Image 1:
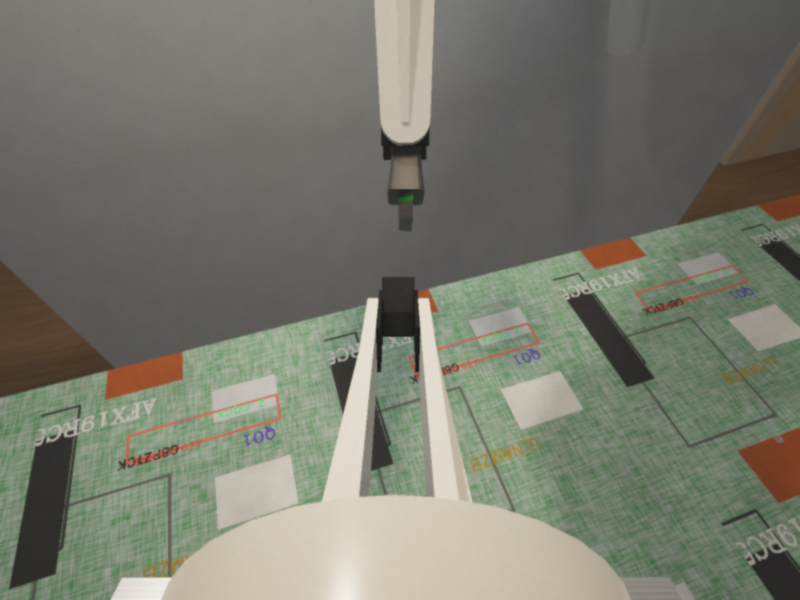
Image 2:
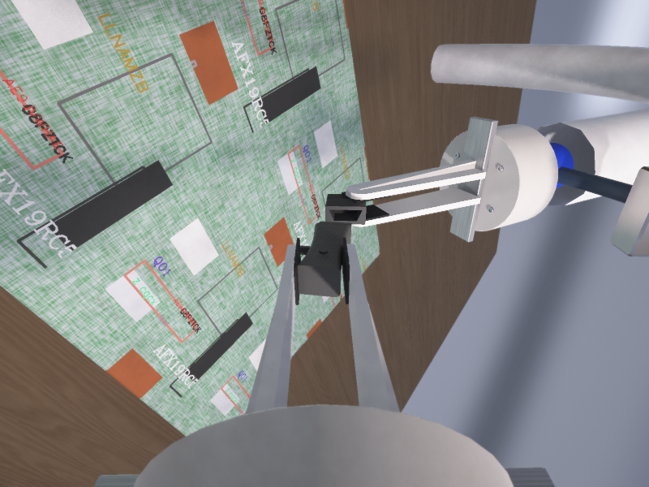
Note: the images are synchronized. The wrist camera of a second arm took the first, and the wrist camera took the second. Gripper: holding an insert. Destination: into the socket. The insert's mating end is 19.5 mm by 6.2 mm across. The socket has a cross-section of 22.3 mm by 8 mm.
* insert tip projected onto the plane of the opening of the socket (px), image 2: x=337, y=211
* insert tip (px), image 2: x=335, y=226
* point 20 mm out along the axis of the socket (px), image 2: x=344, y=228
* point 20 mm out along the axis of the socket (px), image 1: x=398, y=232
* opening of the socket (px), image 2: x=345, y=215
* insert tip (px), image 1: x=405, y=226
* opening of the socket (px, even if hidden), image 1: x=398, y=279
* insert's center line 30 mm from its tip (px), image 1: x=406, y=161

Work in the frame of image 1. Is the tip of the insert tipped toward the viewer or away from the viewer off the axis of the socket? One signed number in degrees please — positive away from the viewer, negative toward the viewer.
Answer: -5

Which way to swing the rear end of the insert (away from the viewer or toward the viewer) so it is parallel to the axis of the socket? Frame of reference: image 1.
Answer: toward

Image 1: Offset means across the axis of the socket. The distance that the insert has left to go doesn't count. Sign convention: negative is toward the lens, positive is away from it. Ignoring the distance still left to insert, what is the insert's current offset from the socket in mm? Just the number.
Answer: 5.4

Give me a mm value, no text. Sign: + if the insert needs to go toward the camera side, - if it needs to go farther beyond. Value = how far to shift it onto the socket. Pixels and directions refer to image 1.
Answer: 5.4

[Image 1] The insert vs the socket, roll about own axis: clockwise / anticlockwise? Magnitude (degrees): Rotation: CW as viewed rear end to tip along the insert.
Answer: 0°
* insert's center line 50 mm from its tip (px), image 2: x=322, y=269
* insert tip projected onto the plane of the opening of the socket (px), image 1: x=405, y=280

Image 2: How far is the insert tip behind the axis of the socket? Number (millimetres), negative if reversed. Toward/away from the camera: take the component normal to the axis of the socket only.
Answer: -2.8

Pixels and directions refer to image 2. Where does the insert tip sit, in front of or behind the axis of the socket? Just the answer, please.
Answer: in front
